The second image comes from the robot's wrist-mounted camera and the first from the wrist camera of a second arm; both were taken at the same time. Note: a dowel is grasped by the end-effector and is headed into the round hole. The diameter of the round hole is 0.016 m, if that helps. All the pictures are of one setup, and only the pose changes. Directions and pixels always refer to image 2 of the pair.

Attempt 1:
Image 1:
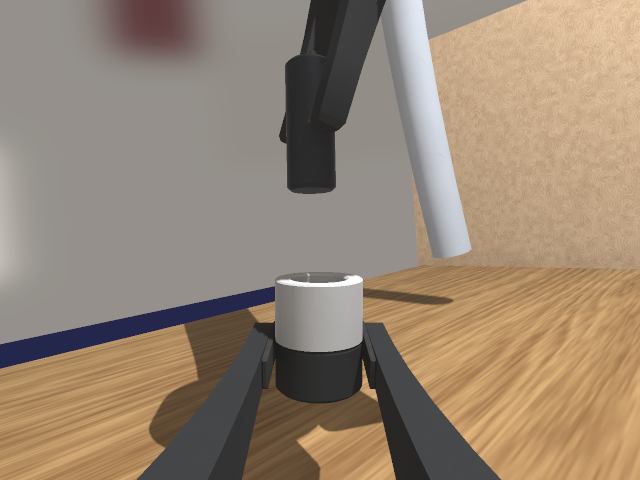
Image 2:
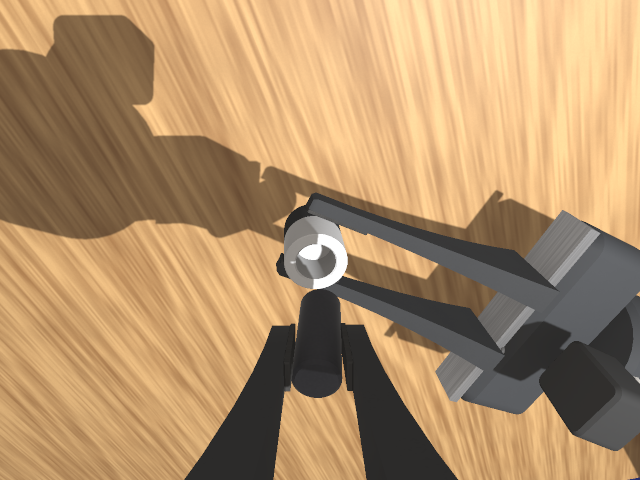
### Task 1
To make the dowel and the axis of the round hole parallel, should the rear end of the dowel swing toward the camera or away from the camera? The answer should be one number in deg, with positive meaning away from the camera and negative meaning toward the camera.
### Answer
2
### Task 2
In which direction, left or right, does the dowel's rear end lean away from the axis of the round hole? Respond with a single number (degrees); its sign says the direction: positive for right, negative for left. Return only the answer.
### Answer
-6
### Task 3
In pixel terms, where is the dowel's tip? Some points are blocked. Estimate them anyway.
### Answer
[320, 304]
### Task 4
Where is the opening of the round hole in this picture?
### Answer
[316, 262]
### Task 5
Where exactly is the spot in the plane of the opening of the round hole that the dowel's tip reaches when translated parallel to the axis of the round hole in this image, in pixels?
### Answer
[315, 267]
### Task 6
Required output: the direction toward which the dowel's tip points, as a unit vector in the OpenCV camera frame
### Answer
[0.03, -0.43, 0.90]

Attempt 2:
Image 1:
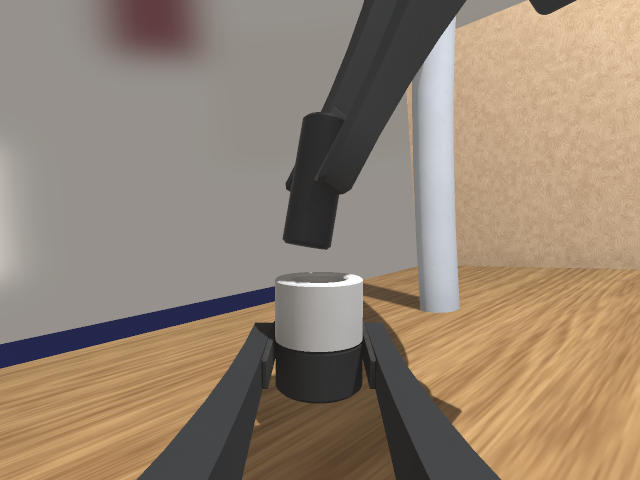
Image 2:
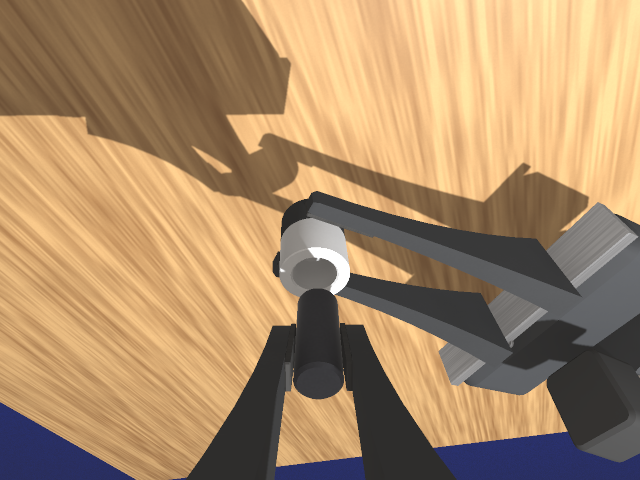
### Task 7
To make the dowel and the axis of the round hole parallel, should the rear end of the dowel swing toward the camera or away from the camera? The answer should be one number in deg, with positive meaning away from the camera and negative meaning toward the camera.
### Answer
12
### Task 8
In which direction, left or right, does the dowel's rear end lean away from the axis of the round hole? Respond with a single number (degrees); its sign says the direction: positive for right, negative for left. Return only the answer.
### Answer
-1
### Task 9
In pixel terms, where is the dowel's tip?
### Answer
[317, 303]
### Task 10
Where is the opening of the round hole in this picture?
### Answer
[314, 275]
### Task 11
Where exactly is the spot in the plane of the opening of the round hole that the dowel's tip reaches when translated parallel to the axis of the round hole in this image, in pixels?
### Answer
[316, 284]
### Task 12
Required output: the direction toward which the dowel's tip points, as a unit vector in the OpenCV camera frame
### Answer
[-0.01, -0.46, 0.89]
